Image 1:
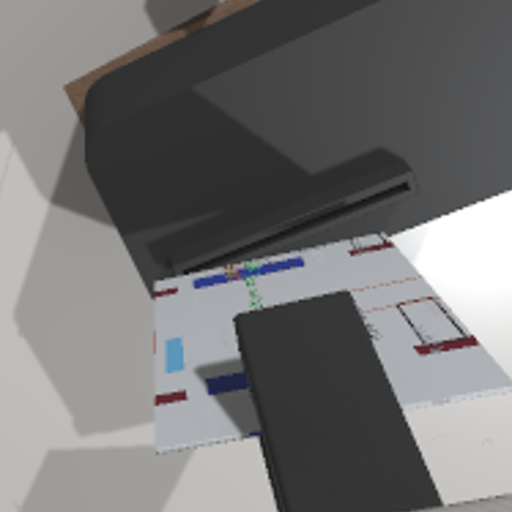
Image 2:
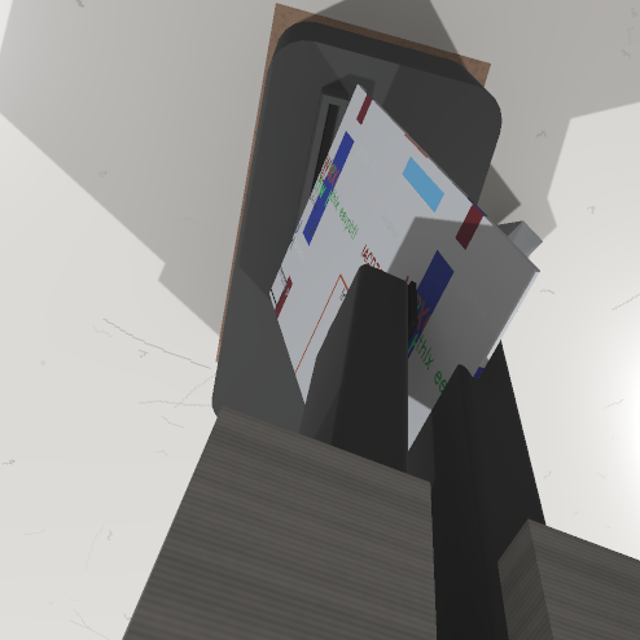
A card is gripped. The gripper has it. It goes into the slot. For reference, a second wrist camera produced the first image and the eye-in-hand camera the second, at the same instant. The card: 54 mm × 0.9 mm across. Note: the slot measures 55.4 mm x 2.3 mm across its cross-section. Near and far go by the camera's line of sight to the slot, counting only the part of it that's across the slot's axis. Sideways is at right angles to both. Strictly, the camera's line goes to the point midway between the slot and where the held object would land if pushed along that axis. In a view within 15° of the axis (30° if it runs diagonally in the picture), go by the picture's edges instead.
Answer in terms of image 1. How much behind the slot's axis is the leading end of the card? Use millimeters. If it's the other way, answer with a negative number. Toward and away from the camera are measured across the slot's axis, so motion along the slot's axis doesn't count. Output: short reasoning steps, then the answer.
Image 1: tip at (266,259), slot at (292,232)
Image 2: tip at (312,195), slot at (310,218)
Let g be the gap along the axis, d the offset away from image 1's camera, and s the offset to the right in image 1
s ≈ -7.8 mm
In image 1 it looks 3.6 mm out along the axis: 0.5 g + 0.87 d + 0.03 s = 3.6
In image 2 it looks 0.3 mm across the axis (right is positive): -0.98 d - 0.18 s = 0.3
Solving: g = 5.7 mm, d = 1.1 mm
Final answer: 1.1

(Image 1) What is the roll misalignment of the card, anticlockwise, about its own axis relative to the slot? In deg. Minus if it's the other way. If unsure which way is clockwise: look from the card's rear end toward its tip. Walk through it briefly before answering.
Across its tip, its midline runs from (160,282) to (377,235)
Matched to the slot, that would run from (165,299) to (373,216)
So it's rolled about 11° clockwise
Final answer: -11

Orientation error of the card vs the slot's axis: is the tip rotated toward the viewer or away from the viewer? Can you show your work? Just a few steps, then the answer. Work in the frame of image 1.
Tip at (266,259)
20 mm back along its center line: (276,285)
If it were straight, that would be at (281,303)
The difference has a component of 16.8 px toward the viewer
At about 3.8 px/mm, that's 16.8 / 3.8 = 4.4 mm
Its rear end leans asin(4.4 / 20) = 13° that way, so its tip points away from the viewer
Final answer: Away
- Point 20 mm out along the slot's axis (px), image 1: (309,273)
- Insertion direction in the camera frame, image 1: [0.04, -0.57, 0.82]
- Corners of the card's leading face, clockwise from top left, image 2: (354,89), (358,91), (274,289), (271,288)
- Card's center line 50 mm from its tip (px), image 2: (370,305)
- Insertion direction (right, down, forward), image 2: [-0.13, -0.48, 0.87]
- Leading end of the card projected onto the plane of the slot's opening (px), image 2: (312,187)
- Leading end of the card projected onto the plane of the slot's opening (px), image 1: (262,247)
